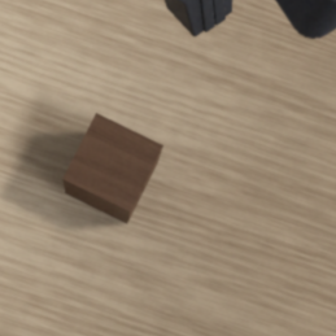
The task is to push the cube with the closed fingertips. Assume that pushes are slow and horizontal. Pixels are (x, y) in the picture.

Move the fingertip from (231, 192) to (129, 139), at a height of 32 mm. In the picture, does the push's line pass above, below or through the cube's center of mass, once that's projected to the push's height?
Above it

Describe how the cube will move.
It slides, and turns counterclockwise by about 50° (seen from above).
